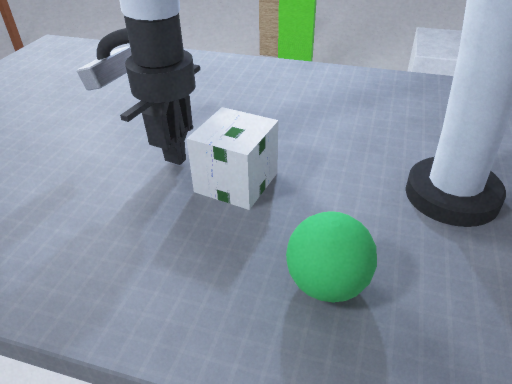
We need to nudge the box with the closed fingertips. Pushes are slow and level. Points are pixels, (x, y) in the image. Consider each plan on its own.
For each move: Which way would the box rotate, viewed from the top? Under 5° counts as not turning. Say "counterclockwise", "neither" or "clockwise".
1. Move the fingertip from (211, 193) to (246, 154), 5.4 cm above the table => counterclockwise
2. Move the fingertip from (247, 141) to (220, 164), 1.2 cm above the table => counterclockwise
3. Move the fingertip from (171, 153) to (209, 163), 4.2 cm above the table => counterclockwise
